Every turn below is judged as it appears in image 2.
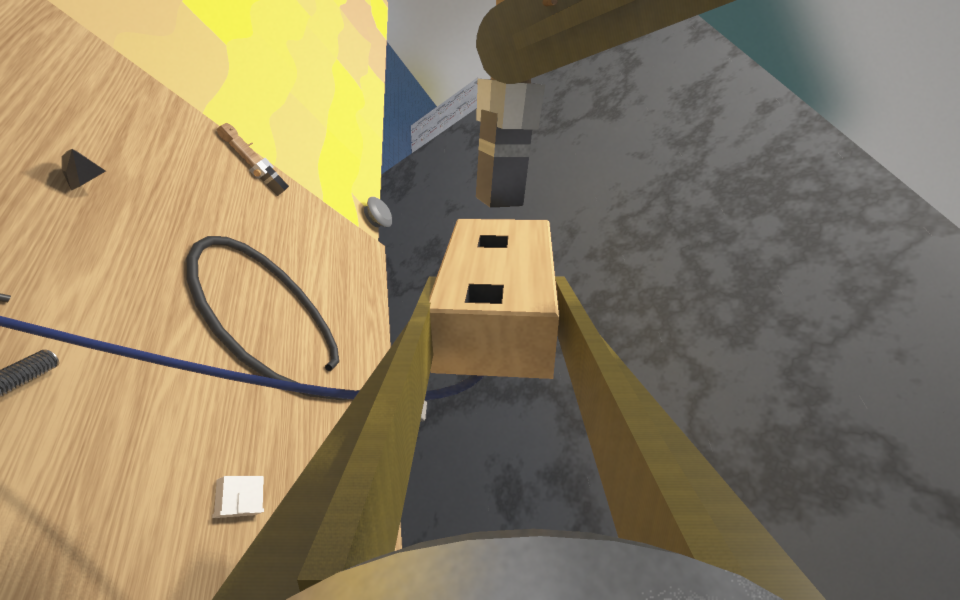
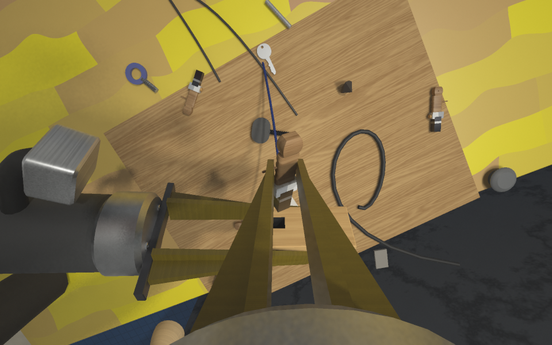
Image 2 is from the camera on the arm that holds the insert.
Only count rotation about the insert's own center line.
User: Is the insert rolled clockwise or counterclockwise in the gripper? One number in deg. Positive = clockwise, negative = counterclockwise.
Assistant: -28
